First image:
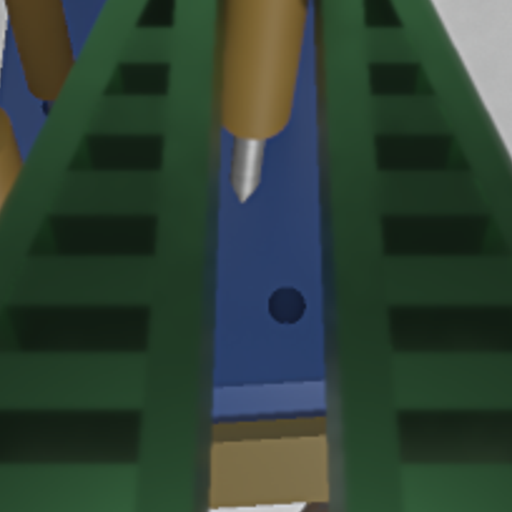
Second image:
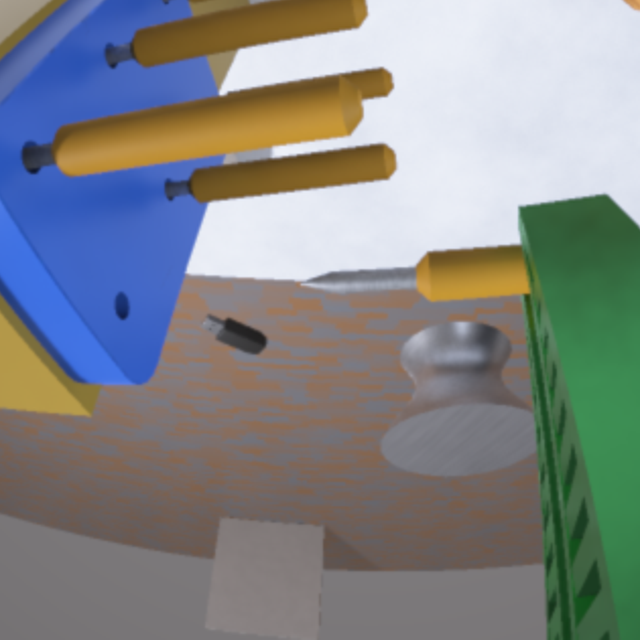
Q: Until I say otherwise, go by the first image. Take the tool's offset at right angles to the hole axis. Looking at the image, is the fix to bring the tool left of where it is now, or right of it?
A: The fix is to bring it right.
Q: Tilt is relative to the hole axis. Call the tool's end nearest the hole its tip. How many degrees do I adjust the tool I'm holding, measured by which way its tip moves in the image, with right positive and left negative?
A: 4.3°
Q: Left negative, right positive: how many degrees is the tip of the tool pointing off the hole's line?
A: -4.3°
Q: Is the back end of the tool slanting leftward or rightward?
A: It slants rightward.
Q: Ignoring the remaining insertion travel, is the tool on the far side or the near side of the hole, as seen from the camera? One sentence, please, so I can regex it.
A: It is on the near side.
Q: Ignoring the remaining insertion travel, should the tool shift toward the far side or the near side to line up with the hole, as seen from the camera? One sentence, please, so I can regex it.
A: It should shift toward the far side.
